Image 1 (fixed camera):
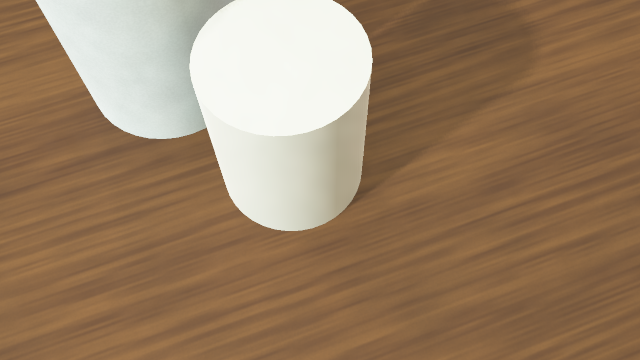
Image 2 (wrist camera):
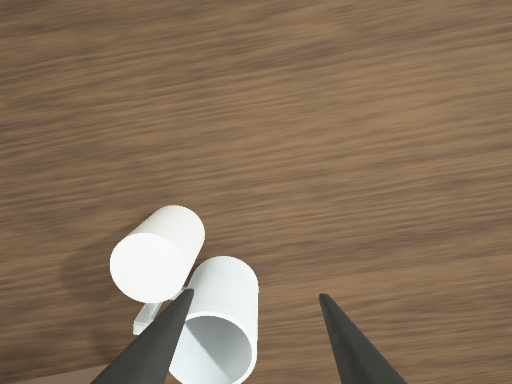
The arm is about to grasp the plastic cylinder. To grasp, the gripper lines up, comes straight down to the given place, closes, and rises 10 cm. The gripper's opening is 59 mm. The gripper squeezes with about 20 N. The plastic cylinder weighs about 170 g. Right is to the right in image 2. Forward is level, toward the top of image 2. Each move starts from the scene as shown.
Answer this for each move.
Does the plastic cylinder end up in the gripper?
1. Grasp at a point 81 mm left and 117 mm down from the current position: No
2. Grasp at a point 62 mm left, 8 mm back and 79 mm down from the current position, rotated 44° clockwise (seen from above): No
